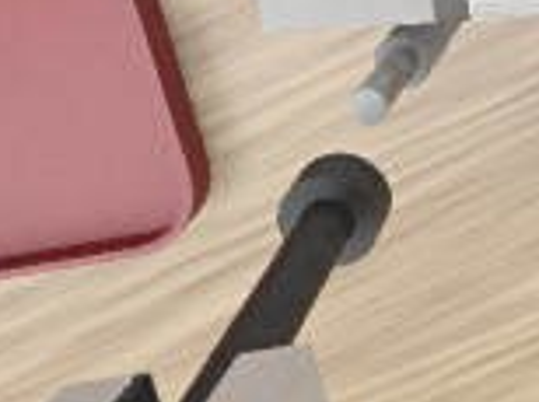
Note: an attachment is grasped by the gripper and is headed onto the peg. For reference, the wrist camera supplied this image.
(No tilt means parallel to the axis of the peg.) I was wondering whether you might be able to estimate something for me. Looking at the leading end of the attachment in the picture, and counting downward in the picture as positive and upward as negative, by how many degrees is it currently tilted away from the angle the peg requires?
-3°

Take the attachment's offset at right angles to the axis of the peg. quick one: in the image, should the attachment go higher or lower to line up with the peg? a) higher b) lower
a

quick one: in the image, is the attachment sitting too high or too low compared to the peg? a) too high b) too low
b

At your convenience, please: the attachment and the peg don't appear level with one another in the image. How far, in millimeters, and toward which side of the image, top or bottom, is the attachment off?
Toward the bottom, 13.4 mm

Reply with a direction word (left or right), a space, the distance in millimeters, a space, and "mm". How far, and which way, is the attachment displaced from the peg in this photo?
left 3.3 mm
